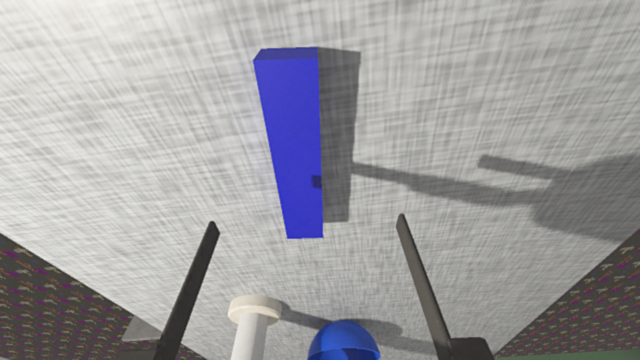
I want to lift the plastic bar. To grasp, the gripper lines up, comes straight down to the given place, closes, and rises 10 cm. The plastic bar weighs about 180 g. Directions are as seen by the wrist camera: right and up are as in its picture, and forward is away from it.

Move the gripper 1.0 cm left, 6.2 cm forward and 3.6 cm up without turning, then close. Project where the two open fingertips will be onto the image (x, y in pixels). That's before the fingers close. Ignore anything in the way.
(237, 171) and (362, 166)

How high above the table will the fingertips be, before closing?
1.9 cm

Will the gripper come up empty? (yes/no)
no
